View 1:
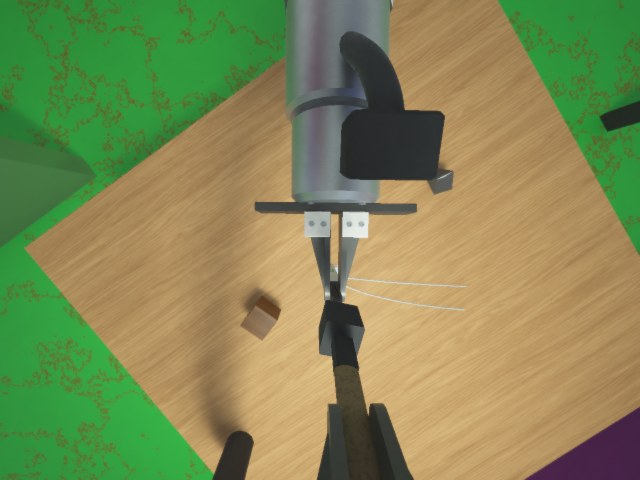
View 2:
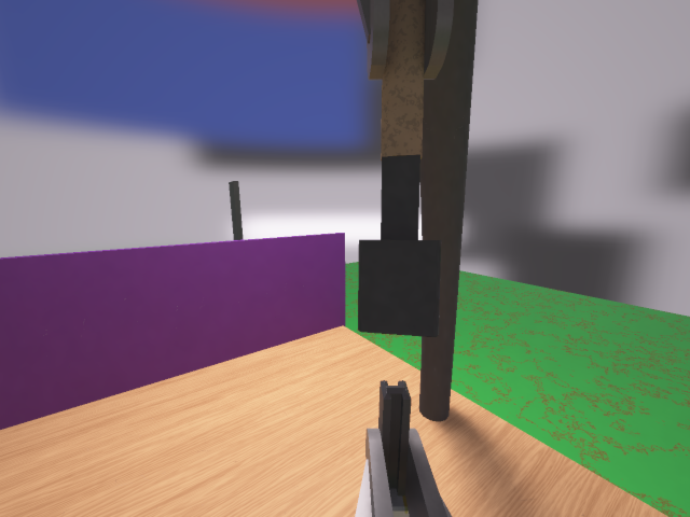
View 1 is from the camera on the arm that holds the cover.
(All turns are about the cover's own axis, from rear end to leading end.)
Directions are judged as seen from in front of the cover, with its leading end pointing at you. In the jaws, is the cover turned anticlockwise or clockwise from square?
anticlockwise
